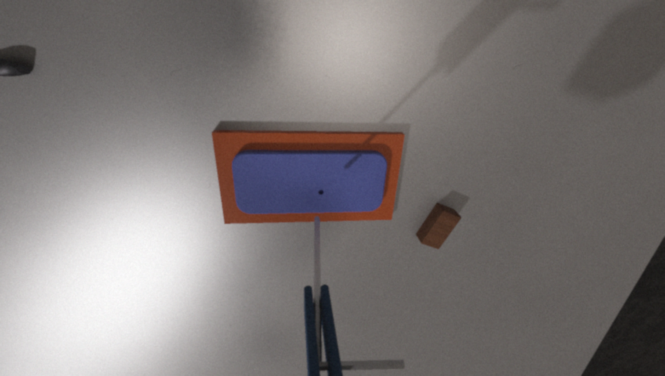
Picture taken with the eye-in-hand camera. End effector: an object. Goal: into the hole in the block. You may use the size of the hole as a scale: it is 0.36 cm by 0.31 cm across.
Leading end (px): (317, 218)
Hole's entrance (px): (321, 192)
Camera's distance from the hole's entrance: 19.1 cm
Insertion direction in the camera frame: [-0.11, -0.44, 0.89]
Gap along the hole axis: 23.7 mm
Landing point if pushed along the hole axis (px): (314, 198)

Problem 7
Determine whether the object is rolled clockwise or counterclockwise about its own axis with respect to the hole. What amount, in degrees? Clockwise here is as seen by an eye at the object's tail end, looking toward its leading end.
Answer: Can't tell exactly from this view: somewhere between 31° clockwise and 24° counterclockwise. I'd look again from closer, or from another side.

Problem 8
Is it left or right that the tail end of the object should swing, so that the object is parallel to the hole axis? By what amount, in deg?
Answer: Right, 4°

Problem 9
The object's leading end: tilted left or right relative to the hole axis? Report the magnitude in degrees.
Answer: Right, 4°

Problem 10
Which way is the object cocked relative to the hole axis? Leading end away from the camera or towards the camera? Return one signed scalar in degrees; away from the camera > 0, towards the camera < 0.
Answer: -4

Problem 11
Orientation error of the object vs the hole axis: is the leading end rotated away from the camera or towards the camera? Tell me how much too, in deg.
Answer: Towards, 4°

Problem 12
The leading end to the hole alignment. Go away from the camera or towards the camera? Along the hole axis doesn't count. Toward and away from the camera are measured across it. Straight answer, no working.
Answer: Towards

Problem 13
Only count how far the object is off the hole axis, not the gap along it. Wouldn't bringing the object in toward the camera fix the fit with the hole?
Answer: Yes

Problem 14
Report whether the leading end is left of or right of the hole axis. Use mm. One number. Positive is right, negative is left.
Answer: -4.7
